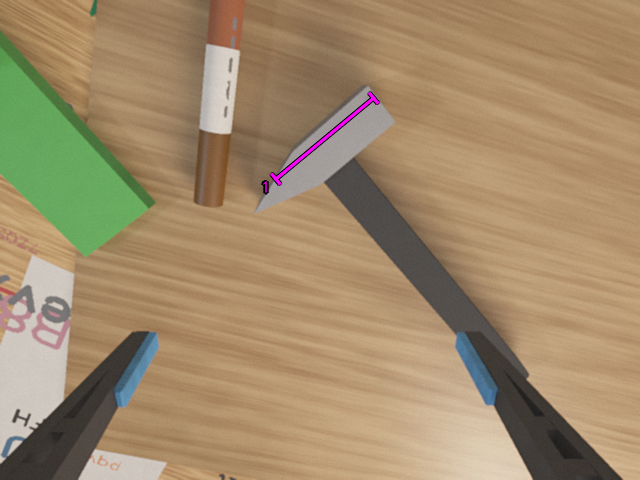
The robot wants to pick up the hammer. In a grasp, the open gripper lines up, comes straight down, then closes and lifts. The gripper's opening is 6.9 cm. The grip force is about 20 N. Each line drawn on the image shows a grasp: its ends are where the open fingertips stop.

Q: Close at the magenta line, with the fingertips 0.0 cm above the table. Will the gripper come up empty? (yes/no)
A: yes
